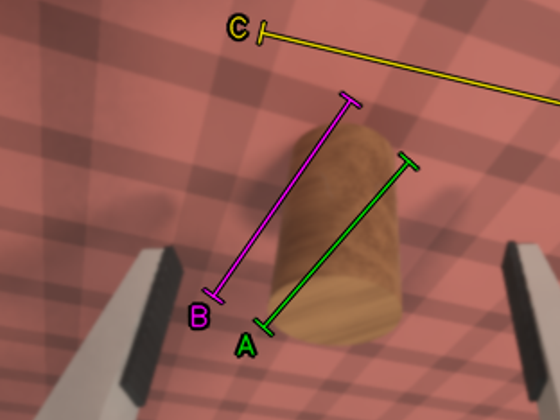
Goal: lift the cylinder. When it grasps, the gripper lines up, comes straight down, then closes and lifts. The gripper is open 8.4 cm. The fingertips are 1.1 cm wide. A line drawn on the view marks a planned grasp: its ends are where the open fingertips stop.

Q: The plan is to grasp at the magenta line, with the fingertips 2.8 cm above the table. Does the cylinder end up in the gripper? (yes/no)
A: no
